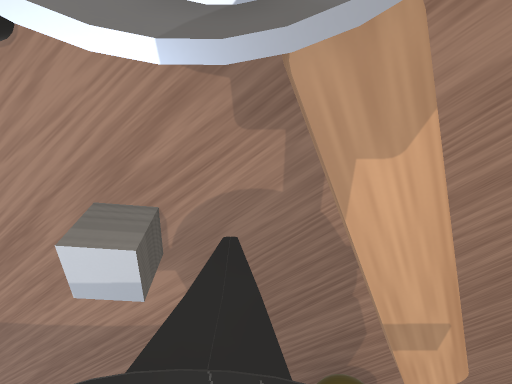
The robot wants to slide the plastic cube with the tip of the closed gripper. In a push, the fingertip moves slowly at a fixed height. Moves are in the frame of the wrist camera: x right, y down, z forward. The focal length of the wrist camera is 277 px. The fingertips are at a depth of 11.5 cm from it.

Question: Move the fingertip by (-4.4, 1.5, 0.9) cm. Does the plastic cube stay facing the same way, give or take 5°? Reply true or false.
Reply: false

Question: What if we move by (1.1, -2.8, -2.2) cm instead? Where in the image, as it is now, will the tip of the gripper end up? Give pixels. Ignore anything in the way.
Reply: (257, 167)

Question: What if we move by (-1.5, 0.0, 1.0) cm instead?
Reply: (199, 235)

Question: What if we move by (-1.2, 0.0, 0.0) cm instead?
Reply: (201, 239)

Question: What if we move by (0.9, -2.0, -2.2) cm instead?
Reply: (252, 191)
